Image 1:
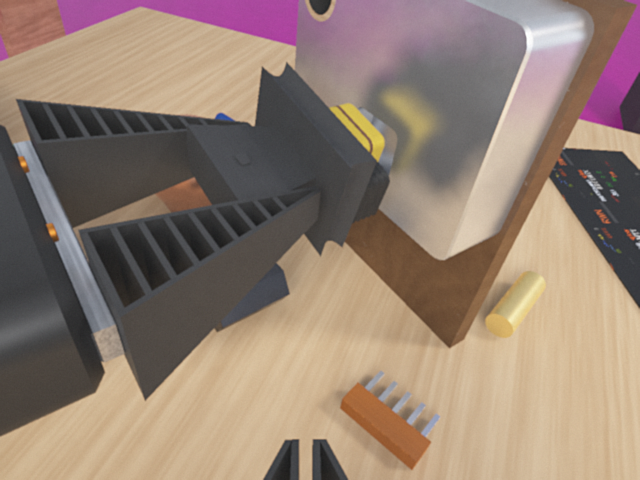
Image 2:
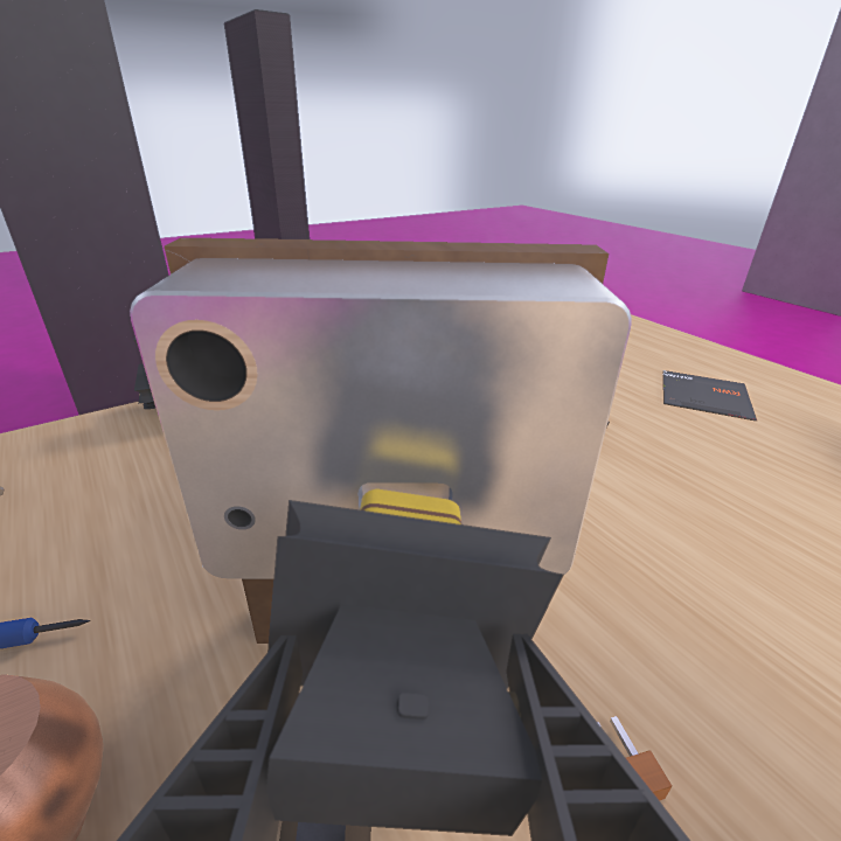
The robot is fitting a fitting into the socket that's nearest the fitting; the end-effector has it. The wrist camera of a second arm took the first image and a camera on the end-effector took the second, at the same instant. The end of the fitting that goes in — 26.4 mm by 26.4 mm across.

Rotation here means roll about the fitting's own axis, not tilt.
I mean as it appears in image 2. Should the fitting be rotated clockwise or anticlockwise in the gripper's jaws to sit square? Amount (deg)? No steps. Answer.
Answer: 11 degrees anticlockwise
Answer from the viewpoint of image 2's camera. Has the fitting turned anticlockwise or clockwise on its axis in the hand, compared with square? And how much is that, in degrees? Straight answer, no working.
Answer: 11 degrees clockwise
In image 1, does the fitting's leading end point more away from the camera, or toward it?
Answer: Away
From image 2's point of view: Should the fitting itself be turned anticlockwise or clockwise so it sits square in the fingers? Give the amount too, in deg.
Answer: 11 degrees anticlockwise
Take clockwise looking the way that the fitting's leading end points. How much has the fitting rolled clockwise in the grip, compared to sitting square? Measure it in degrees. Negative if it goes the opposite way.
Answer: 11
